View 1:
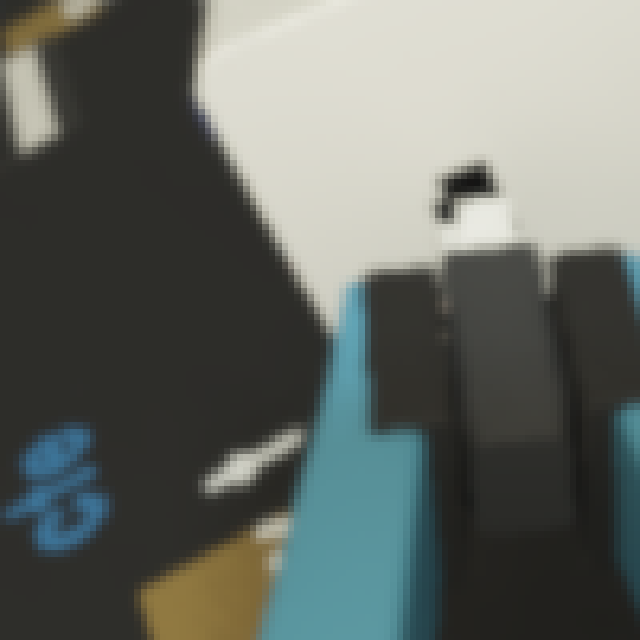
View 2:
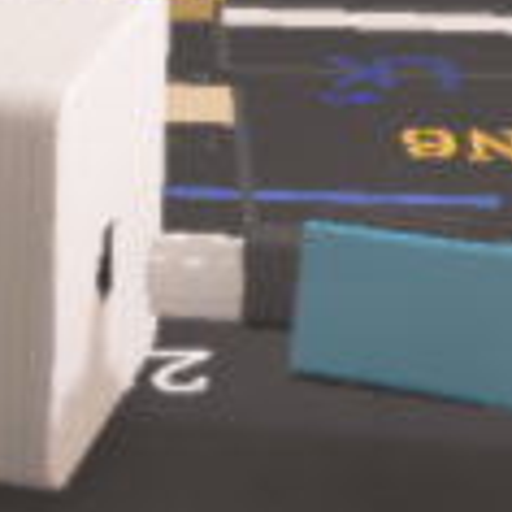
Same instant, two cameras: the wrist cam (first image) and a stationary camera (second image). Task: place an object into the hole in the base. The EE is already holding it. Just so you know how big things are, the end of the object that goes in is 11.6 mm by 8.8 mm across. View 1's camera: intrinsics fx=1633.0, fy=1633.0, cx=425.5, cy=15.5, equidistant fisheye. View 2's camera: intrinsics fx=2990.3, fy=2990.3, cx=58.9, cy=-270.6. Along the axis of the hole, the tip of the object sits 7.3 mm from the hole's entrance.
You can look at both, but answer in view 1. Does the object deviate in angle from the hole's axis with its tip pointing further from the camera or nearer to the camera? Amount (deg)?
5° further
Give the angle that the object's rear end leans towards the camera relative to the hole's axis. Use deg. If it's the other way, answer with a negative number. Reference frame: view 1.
+5
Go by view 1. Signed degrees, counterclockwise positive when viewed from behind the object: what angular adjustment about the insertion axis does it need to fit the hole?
+19
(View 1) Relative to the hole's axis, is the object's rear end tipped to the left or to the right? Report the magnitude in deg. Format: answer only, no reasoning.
0°
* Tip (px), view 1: x=484, y=237
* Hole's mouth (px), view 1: x=477, y=204
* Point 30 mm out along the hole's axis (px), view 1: x=498, y=332
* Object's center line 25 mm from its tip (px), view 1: x=499, y=334
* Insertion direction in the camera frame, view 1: [-0.06, -0.41, 0.91]
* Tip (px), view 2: x=152, y=273
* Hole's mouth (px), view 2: x=106, y=261
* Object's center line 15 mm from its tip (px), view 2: x=249, y=279
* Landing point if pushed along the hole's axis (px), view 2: x=106, y=266
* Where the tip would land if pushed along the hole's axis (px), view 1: x=479, y=209
